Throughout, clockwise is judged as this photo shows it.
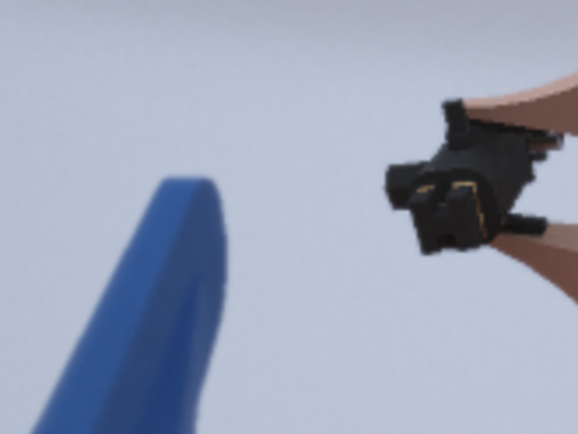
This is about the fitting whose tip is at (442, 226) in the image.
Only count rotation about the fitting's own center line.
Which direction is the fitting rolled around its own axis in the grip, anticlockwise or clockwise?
anticlockwise
